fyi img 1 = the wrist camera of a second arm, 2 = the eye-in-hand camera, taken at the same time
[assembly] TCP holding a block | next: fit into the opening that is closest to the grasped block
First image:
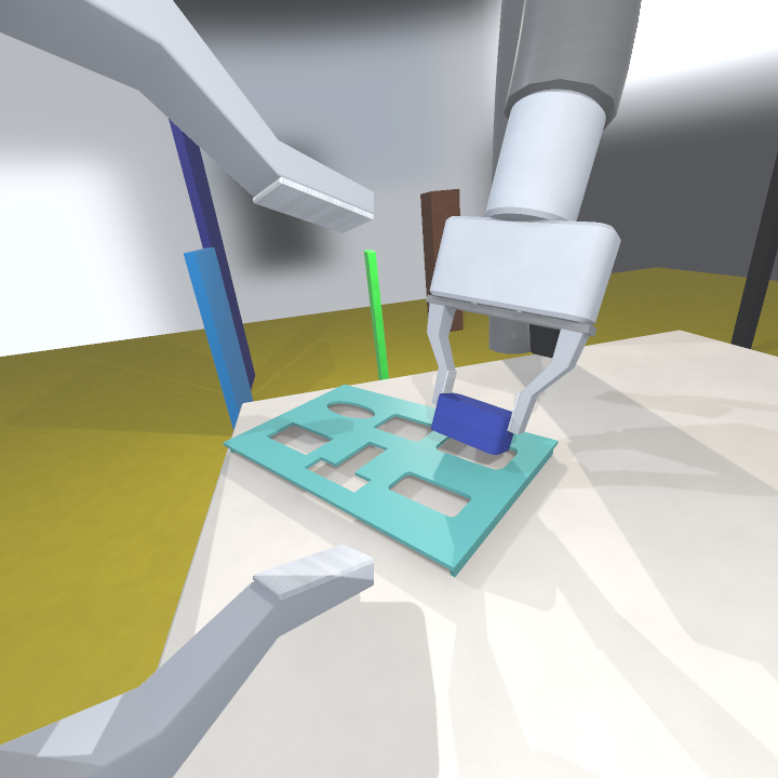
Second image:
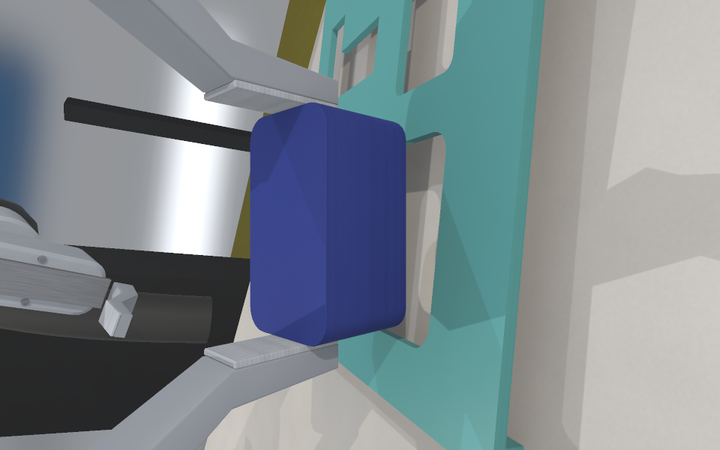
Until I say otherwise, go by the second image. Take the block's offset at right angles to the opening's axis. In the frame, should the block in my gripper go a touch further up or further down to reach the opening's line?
down
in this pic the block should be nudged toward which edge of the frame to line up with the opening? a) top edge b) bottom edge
b
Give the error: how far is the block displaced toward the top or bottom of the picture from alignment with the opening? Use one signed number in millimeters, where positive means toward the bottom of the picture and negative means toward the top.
-2 mm
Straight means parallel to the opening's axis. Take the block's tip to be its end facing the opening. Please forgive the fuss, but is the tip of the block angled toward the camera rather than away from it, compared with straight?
No
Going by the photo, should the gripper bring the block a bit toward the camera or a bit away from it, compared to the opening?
A bit toward the camera, 6 mm.
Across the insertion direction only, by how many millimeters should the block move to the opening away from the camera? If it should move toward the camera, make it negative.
-6 mm
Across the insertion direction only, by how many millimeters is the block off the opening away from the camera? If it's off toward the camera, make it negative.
+6 mm
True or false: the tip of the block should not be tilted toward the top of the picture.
True
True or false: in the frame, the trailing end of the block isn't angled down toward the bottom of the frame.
False
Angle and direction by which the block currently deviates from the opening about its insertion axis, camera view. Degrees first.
2° counterclockwise
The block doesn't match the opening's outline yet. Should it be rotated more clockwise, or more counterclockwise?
It should be rotated more clockwise.
